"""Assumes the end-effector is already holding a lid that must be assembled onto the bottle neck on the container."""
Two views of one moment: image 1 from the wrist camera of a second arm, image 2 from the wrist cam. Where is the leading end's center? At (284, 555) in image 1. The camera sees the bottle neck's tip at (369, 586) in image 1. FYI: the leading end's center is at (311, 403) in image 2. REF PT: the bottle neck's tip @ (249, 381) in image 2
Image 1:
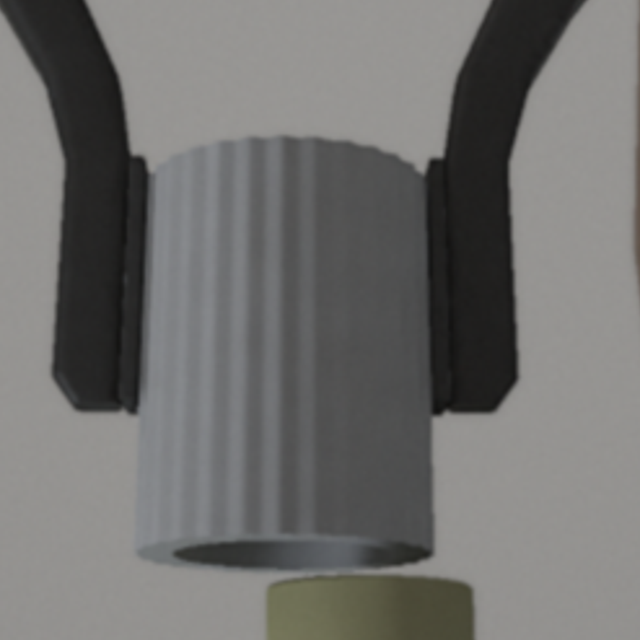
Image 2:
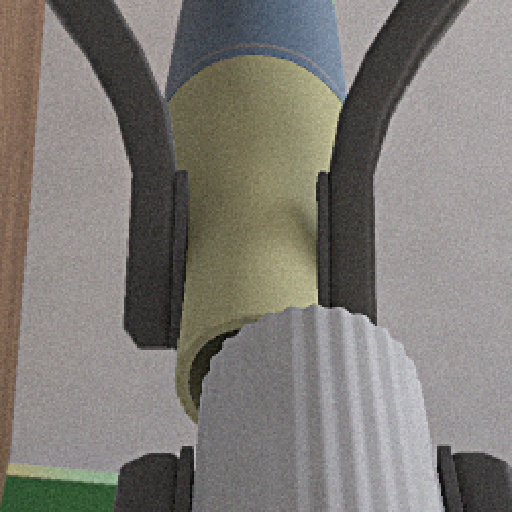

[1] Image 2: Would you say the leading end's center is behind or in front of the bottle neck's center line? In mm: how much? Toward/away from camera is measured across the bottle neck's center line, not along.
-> behind, 1.0 mm
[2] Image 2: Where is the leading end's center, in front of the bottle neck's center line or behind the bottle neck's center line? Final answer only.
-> behind
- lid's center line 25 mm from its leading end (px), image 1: (286, 209)
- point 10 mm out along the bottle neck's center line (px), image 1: (368, 437)
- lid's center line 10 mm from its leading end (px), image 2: (314, 476)
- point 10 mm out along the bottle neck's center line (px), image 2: (247, 451)
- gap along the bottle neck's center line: 2.1 mm
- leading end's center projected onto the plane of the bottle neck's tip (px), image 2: (310, 389)
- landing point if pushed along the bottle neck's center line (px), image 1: (284, 587)
